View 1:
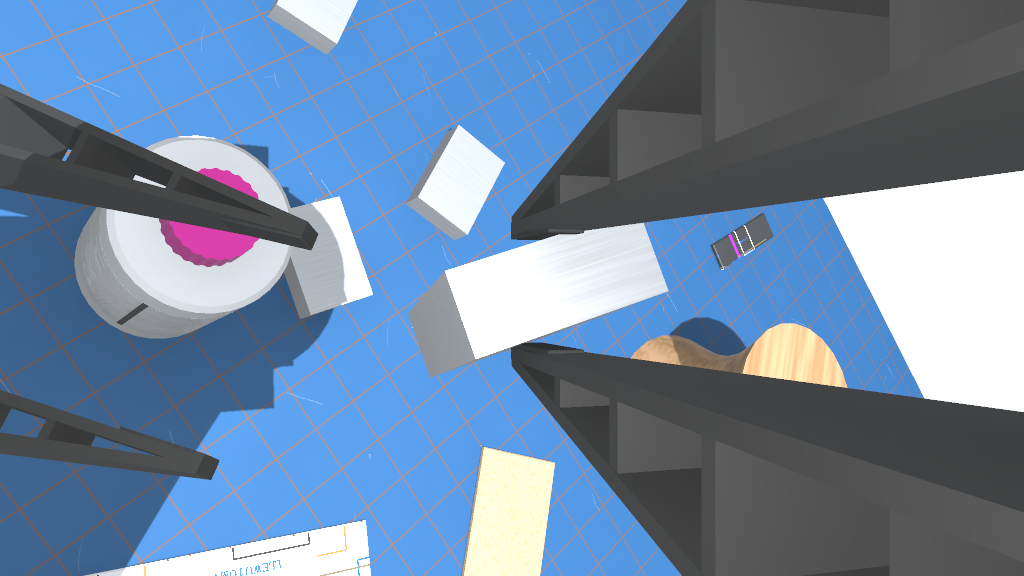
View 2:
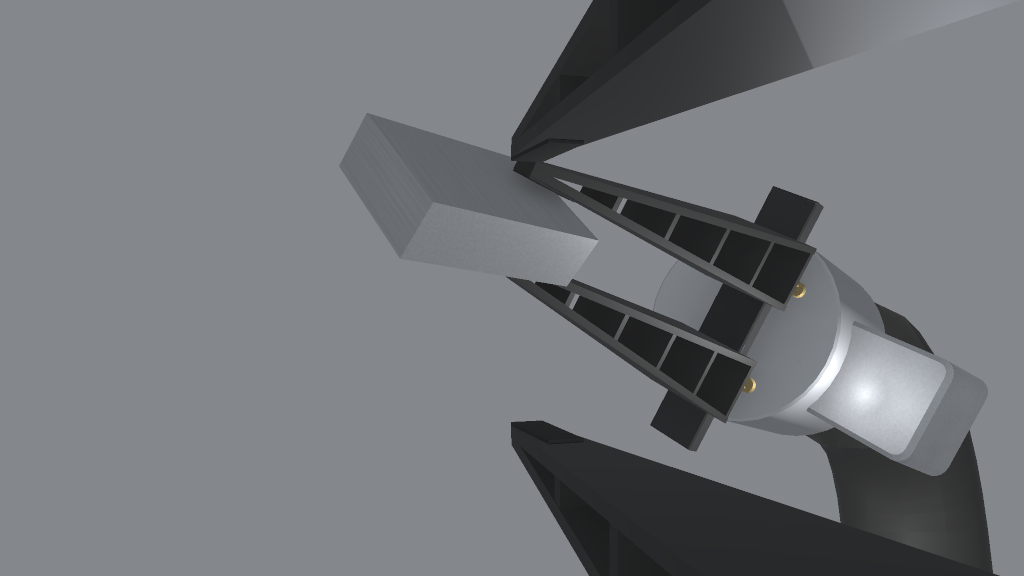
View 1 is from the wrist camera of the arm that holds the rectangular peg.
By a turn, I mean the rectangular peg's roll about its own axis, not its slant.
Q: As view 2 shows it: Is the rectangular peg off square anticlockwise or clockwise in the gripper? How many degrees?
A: clockwise, 18°

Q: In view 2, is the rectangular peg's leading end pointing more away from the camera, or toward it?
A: toward

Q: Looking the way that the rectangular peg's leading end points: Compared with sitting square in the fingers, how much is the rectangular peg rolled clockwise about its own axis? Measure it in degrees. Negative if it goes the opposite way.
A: -18

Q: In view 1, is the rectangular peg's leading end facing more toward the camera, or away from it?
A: away

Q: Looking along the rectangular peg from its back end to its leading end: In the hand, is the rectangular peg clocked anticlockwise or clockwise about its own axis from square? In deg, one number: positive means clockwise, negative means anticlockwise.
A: -18
